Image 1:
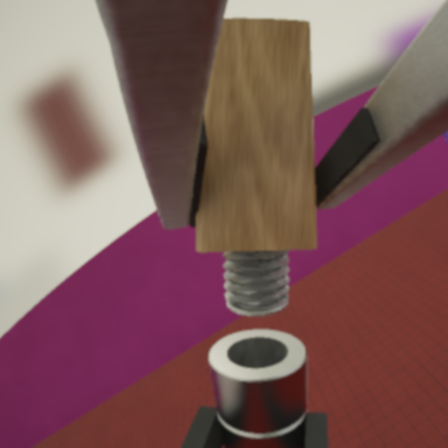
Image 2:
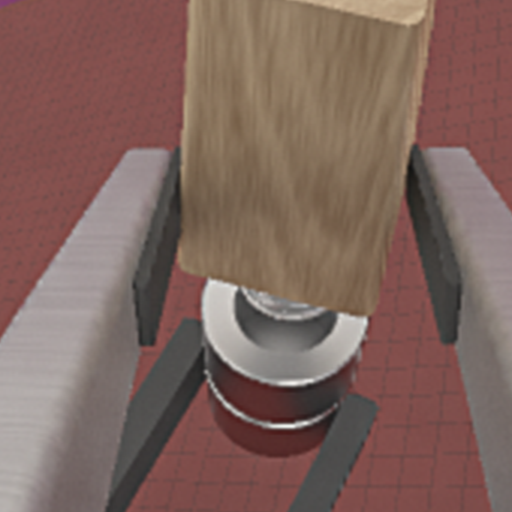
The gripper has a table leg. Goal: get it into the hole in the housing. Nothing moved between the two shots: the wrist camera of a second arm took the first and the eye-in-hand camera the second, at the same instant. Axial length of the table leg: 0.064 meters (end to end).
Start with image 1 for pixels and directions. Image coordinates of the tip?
[257, 303]
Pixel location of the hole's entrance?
[257, 351]
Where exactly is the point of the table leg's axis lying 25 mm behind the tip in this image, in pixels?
[255, 202]
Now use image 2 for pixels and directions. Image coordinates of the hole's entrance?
[286, 305]
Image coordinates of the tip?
[291, 273]
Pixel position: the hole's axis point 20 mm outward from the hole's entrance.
[293, 239]
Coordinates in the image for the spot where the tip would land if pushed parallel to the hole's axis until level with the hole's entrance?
[286, 321]
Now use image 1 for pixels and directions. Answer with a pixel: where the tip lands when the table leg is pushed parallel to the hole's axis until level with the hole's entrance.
[260, 356]
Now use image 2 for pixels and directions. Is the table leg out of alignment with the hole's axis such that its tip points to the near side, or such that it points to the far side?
Far side
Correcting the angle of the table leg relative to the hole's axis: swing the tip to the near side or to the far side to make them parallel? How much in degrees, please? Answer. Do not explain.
Near side, 2.3°
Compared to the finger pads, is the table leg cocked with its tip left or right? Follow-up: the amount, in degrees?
Left, 3.4°
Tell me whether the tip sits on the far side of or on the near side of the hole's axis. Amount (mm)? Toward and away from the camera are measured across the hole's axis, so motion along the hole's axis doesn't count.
Near side, 2.8 mm
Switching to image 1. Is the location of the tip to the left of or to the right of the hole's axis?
Right
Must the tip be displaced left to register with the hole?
Yes
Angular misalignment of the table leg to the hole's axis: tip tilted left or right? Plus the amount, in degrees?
Left, 0.6°
